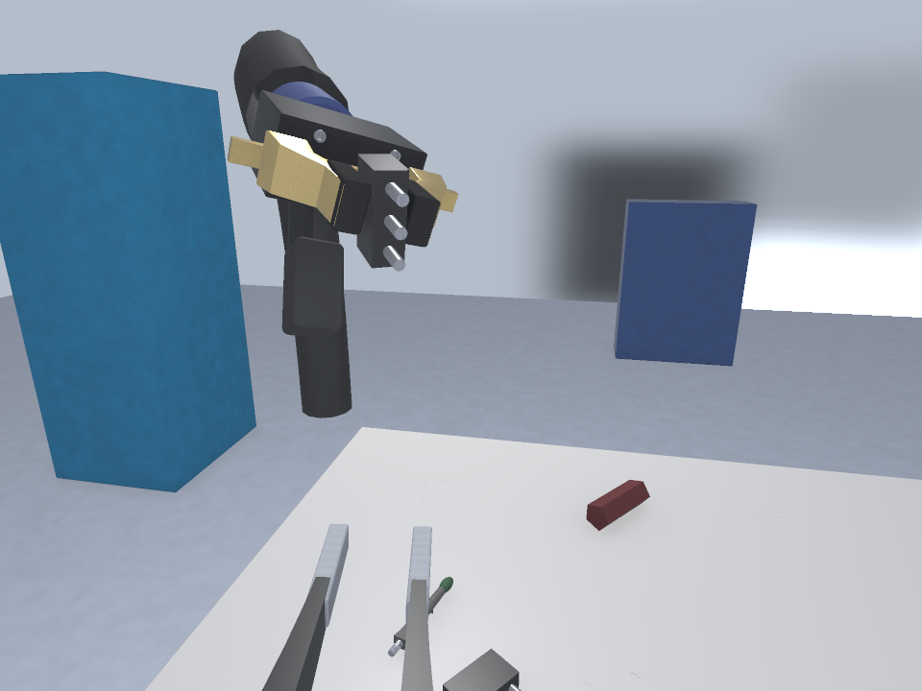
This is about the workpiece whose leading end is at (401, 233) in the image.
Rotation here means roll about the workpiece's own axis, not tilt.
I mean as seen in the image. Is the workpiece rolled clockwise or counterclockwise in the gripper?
counterclockwise

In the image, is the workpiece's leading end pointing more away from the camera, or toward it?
toward
